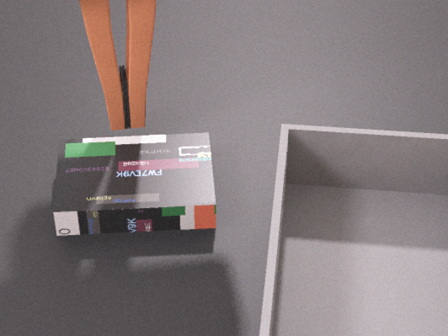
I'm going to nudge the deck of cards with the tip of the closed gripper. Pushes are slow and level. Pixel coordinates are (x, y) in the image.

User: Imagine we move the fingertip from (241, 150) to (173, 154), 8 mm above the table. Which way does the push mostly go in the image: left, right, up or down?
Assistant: left

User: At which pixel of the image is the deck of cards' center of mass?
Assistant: (135, 182)

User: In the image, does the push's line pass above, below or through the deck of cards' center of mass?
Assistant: Above it

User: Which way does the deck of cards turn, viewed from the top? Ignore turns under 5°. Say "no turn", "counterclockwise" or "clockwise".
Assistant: counterclockwise
